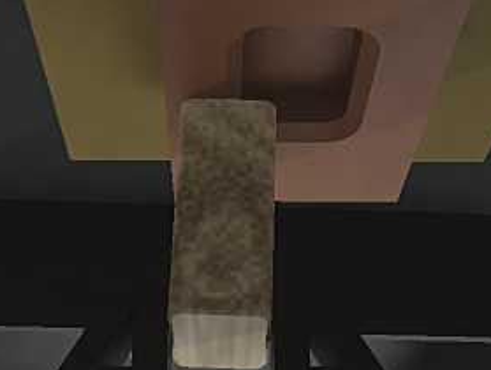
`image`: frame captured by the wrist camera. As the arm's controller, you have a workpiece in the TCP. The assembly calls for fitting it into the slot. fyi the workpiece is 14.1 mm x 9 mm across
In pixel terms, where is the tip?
(228, 138)

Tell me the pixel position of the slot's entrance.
(298, 90)

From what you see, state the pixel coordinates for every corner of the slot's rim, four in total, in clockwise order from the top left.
(244, 37), (366, 37), (344, 135), (240, 134)

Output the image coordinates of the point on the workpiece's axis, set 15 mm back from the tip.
(222, 273)

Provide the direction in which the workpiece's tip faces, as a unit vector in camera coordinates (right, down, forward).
[0.04, -0.93, 0.37]

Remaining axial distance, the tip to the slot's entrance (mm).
0.5 mm

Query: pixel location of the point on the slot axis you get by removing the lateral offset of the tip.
(298, 94)

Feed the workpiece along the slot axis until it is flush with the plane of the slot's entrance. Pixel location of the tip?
(228, 134)

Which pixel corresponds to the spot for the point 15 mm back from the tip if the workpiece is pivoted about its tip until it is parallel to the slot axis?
(228, 275)

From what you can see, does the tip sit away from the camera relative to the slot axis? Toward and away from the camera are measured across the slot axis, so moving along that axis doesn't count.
Yes

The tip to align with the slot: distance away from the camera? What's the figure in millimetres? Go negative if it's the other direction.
-7.5

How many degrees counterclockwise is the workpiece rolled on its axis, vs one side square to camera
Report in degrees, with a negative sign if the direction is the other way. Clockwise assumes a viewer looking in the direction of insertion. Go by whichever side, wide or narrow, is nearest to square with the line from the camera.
1

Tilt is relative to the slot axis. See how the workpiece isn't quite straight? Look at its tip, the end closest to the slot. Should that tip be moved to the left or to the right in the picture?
Left

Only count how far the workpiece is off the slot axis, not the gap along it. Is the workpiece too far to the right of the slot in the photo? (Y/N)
N

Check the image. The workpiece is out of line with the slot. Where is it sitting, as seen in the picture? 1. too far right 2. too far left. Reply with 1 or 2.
2

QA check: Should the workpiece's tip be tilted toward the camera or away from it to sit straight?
The tip should be tilted 2° toward the camera.

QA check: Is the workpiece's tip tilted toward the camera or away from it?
The tip is tilted 2° away from the camera.
